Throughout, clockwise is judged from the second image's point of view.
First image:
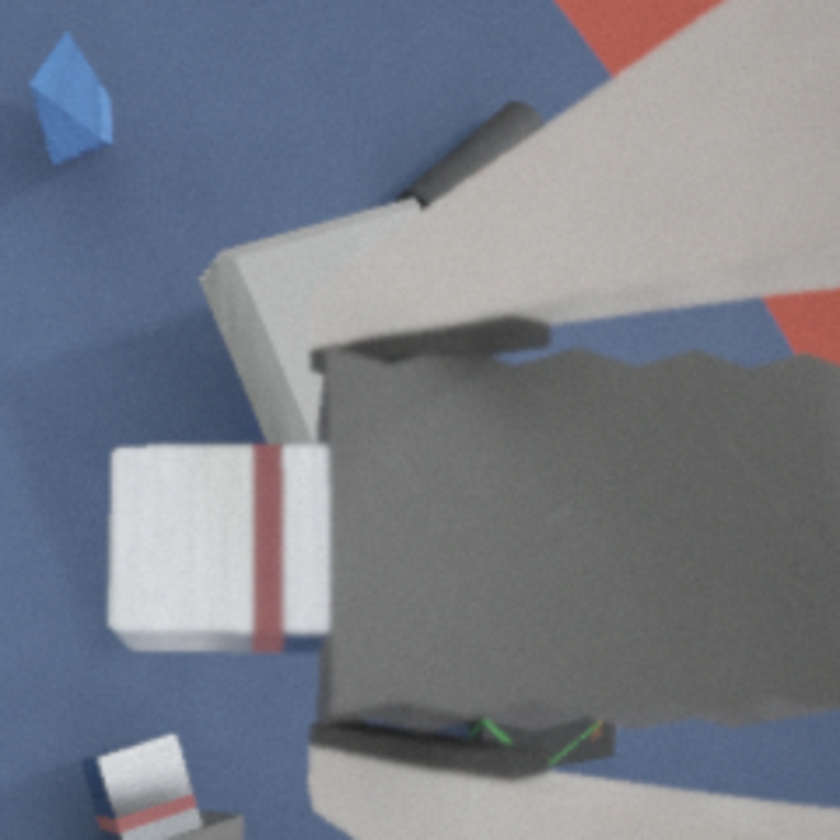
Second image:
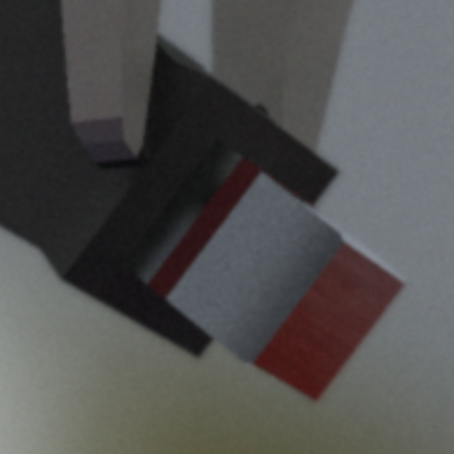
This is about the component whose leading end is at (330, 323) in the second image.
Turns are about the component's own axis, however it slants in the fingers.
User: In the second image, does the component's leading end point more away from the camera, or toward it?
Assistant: Toward

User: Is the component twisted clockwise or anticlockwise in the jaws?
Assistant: Anticlockwise

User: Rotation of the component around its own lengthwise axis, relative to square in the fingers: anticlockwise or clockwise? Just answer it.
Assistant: Anticlockwise
